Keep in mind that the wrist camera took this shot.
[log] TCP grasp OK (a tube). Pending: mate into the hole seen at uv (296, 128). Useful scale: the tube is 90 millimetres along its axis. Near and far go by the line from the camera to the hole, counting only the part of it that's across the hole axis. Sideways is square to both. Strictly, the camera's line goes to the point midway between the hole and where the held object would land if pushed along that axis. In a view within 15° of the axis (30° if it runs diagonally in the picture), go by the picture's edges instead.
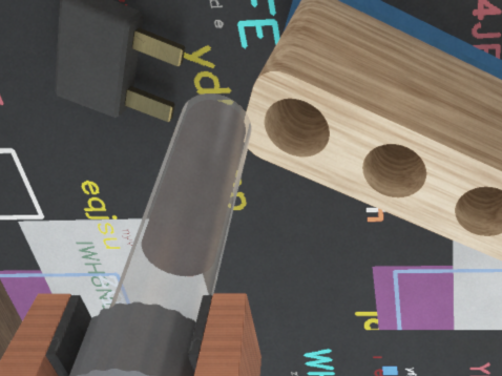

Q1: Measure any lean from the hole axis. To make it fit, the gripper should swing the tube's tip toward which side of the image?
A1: Right
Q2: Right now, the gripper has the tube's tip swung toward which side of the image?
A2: Left
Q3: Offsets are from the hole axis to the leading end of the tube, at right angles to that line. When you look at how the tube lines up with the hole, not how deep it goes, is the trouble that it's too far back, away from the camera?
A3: No
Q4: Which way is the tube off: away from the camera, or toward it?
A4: toward
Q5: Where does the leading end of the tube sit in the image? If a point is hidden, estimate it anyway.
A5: [217, 122]
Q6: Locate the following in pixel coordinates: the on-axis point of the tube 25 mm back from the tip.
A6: [199, 180]
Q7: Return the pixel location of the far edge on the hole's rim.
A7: [283, 151]
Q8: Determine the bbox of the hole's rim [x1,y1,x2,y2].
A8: [264, 98, 329, 156]
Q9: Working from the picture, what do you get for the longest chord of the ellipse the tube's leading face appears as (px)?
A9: 66
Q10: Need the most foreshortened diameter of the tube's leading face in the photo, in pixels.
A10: 51
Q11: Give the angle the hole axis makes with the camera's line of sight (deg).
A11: 36.6
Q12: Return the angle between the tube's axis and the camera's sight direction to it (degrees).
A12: 35.2
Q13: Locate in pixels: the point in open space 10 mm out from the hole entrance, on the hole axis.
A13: [288, 148]
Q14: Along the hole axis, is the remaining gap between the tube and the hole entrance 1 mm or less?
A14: no
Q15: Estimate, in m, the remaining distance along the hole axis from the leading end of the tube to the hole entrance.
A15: 0.0182 m
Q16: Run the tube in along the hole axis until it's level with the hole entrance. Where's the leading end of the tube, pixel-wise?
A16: [237, 87]
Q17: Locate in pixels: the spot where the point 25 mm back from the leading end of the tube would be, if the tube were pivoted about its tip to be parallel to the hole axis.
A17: [183, 179]
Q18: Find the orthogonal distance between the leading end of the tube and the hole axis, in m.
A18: 0.0200
